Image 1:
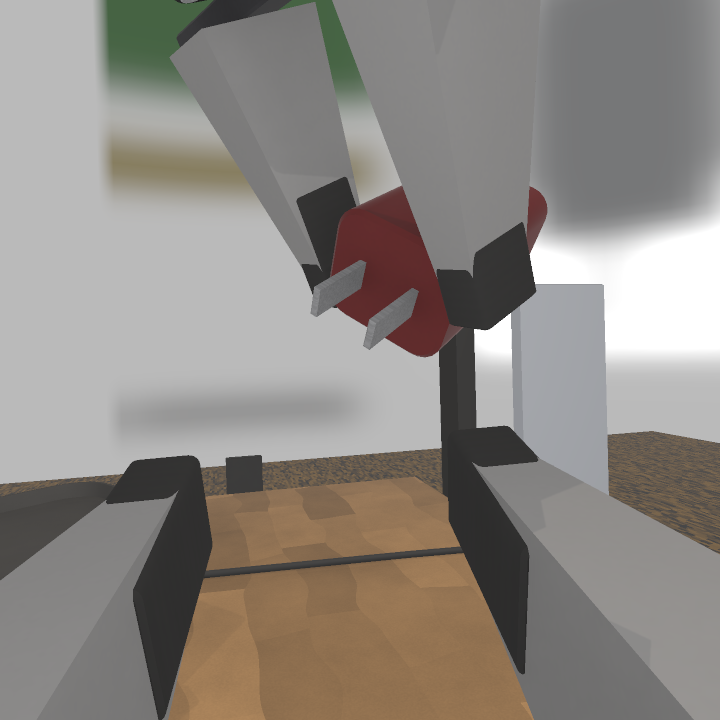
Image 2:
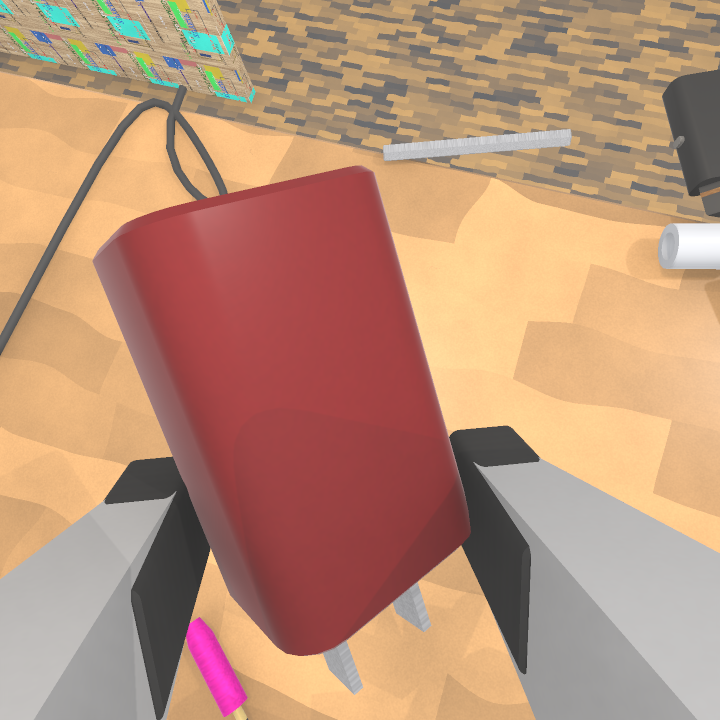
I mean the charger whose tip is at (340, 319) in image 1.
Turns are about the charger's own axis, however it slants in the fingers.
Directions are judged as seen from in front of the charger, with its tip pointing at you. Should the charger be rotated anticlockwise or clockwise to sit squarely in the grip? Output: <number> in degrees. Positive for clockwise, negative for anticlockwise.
-31
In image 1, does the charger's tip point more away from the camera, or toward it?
Toward
